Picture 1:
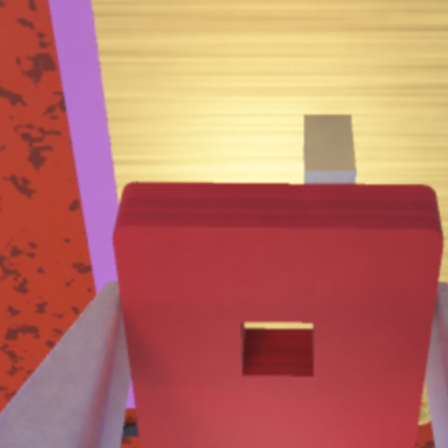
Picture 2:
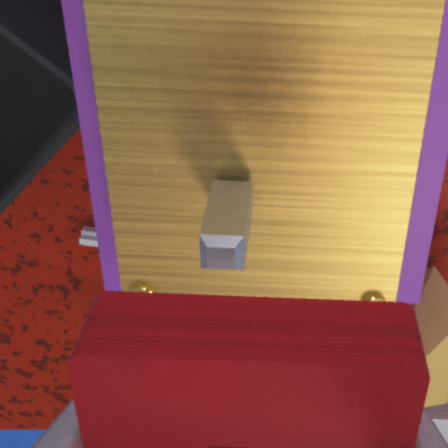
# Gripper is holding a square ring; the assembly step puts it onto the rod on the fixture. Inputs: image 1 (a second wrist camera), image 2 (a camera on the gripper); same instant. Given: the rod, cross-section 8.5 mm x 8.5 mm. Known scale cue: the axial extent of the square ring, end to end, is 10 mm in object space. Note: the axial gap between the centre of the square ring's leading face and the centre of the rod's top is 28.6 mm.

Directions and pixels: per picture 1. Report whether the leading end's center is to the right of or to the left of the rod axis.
left
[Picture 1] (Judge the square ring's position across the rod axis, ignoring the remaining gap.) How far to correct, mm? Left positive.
-8.6 mm
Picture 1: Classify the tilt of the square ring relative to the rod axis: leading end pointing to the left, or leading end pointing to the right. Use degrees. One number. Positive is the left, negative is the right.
-1
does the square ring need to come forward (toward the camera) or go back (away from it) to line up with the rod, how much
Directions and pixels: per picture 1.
back, 1.6 mm
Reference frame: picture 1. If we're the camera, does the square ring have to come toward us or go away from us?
away from us
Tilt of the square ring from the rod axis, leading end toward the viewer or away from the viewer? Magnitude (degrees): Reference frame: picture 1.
0 deg
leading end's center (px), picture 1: x=278, y=302
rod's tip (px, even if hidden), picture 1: x=330, y=197
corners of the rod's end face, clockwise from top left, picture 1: x=315, y=184, x=346, y=184, x=345, y=210, x=314, y=210
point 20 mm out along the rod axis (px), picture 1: x=335, y=272
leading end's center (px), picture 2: x=253, y=400
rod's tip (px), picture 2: x=220, y=258
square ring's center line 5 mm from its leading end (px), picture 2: x=251, y=433
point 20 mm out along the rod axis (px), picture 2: x=204, y=344
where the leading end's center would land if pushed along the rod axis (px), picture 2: x=266, y=265
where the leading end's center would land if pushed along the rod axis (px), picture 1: x=279, y=191
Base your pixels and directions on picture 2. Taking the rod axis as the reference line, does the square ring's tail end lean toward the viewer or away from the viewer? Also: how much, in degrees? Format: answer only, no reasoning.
0 deg
